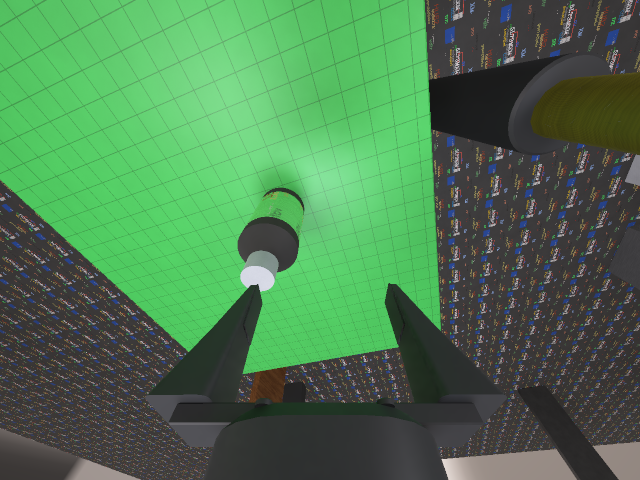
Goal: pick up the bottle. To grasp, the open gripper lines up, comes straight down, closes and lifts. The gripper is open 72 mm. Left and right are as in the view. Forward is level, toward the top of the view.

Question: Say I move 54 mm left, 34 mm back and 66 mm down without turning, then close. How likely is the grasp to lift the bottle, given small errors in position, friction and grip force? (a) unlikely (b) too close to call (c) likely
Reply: c

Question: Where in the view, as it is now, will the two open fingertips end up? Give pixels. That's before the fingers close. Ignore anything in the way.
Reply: (222, 266) and (302, 266)

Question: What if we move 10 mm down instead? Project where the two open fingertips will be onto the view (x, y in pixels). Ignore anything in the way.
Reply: (264, 282) and (382, 281)

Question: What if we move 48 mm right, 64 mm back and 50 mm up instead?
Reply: (344, 448) and (479, 448)
